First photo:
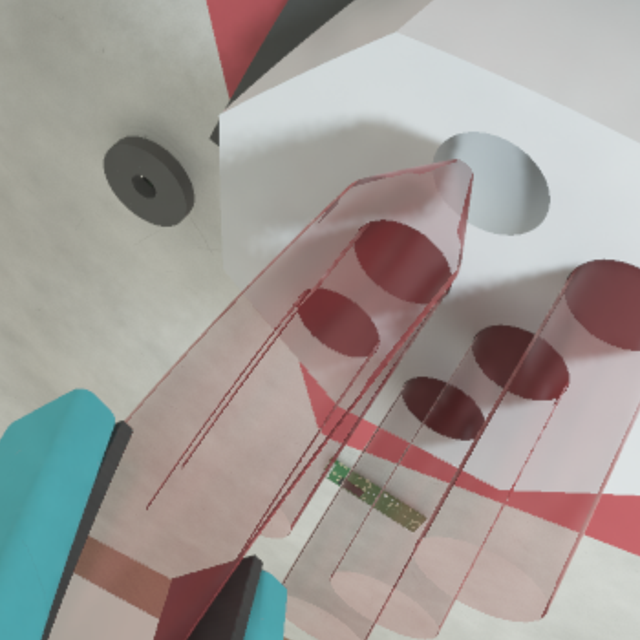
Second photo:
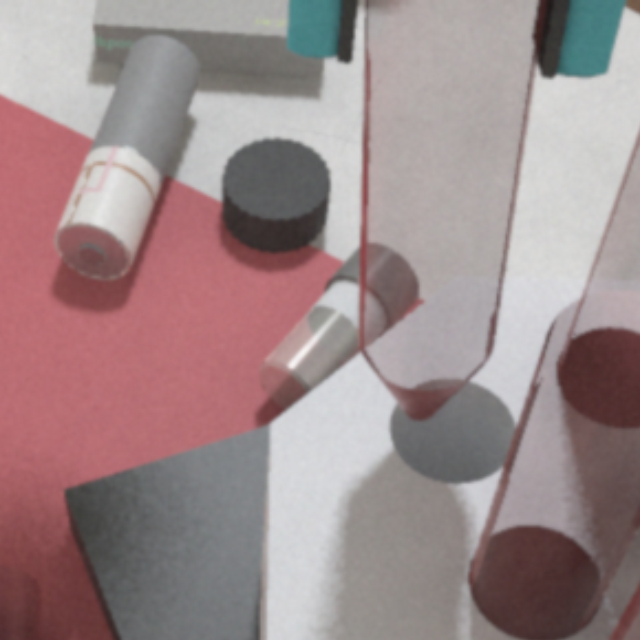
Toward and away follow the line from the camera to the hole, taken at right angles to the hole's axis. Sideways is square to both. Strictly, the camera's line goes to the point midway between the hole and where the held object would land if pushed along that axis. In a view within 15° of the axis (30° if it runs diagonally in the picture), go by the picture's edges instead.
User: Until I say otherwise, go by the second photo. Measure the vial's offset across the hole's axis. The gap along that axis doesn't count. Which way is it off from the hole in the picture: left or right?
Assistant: Left
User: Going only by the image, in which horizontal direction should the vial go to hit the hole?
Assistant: Rightward
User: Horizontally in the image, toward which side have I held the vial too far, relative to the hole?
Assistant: The left.
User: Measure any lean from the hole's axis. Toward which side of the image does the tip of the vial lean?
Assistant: Right
